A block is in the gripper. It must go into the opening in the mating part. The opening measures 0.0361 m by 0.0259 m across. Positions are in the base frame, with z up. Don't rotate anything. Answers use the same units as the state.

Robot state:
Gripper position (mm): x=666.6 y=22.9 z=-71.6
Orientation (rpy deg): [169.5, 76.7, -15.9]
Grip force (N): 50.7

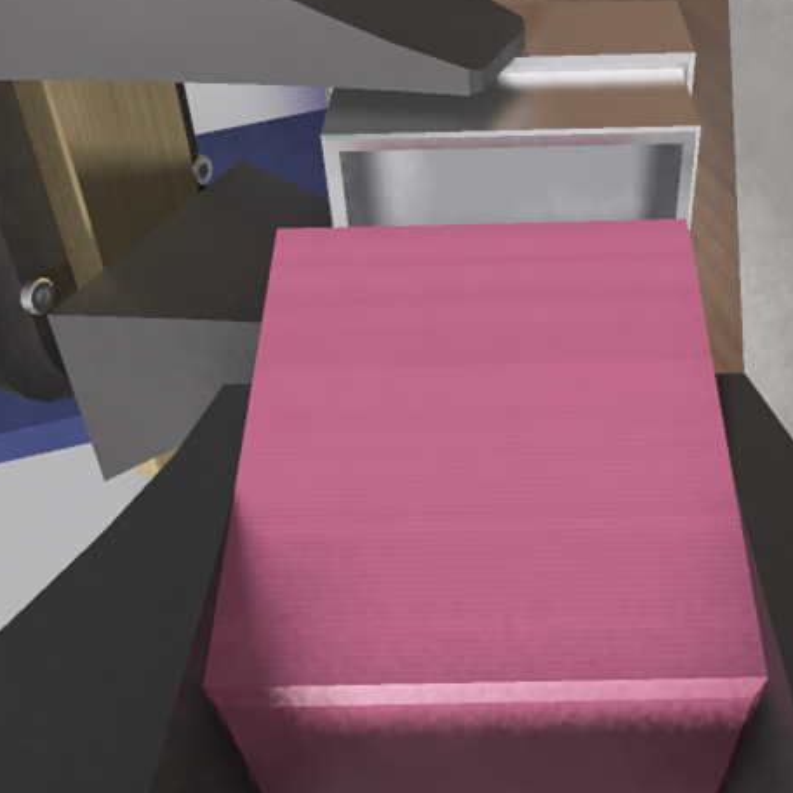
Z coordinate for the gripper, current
-71.6 mm
